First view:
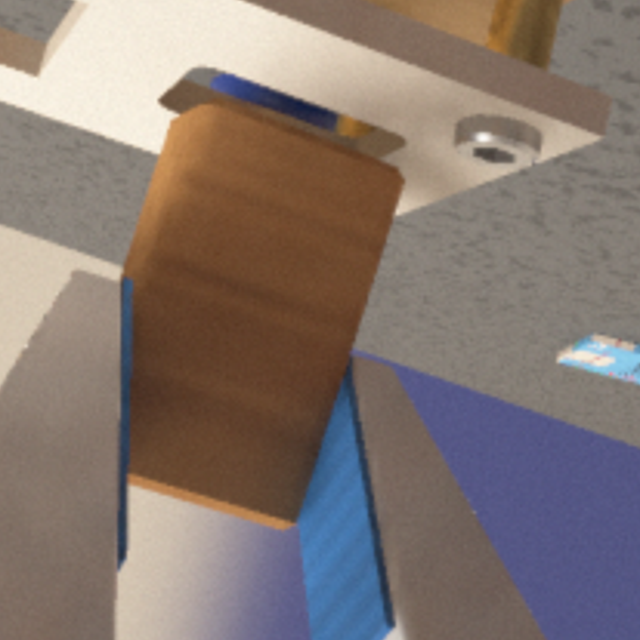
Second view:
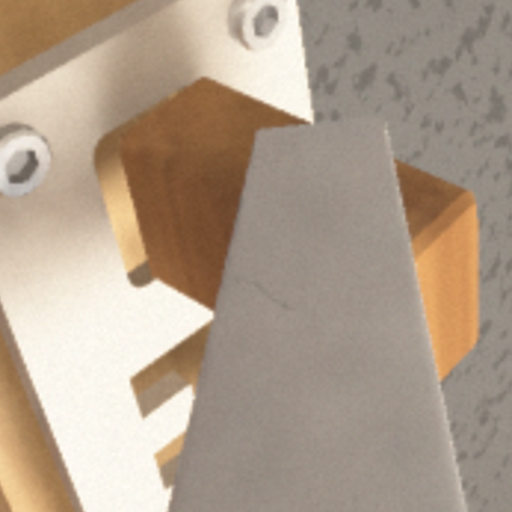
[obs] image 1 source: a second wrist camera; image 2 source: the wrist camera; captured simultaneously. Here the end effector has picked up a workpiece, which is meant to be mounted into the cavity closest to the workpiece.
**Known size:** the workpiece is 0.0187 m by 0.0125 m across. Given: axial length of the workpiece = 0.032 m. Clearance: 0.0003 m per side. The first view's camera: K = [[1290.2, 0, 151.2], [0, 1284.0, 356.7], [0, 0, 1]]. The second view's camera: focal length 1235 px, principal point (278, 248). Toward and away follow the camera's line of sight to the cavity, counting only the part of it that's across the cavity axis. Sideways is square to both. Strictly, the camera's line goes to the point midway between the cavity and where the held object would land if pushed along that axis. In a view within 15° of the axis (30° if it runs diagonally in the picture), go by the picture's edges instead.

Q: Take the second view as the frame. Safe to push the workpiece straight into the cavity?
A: No. Tilt the workpiece's tail end 5 degrees down in the image and 5 degrees towards the camera, pivoting on its tip. Move the workpiece 1.6 mm down in the image and 0.7 mm away from the camera. Then slide it straight in.
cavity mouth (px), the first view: (279, 122)
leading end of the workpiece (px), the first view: (288, 141)
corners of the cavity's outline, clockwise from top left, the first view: (151, 104), (198, 61), (416, 140), (348, 173)
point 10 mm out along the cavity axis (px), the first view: (251, 233)
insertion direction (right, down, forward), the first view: [0.25, -0.96, 0.14]
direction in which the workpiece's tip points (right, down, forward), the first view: [0.30, -0.95, 0.03]
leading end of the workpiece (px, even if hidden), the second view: (175, 177)
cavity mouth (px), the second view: (164, 190)
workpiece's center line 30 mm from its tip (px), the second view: (425, 303)
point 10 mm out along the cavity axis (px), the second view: (229, 233)
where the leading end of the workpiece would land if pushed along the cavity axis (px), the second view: (169, 173)
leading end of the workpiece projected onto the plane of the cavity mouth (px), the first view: (291, 130)
